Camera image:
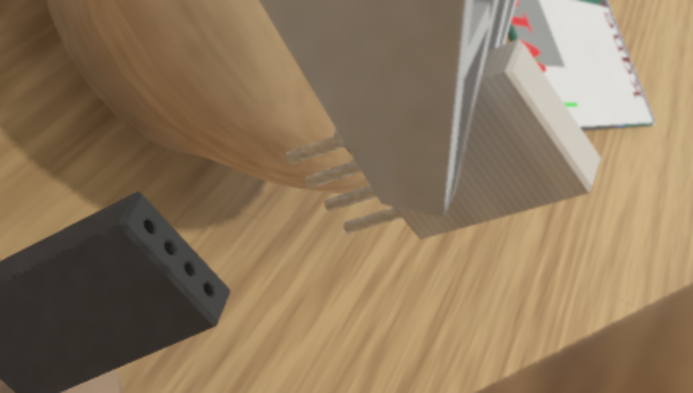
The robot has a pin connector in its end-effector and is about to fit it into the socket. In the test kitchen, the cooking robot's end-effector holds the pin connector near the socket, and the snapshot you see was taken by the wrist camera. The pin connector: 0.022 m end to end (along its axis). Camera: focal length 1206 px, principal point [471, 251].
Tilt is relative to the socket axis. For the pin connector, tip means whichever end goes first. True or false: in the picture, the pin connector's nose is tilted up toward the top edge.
True

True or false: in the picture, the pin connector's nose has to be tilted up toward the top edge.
False

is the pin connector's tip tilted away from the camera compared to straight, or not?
yes
